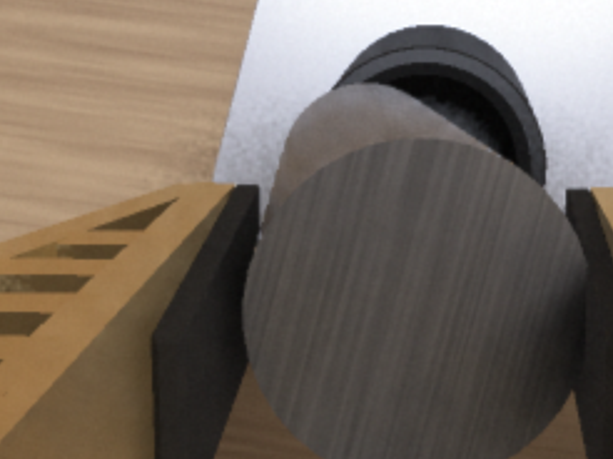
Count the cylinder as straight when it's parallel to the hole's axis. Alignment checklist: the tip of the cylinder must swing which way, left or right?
right
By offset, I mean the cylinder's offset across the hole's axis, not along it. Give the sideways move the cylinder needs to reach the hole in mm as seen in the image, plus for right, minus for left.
+8.6 mm
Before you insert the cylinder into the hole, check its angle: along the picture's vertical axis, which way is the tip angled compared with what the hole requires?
Down
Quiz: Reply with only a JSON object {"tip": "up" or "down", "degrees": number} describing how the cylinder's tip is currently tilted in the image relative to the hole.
{"tip": "down", "degrees": 4}
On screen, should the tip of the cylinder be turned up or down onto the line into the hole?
up
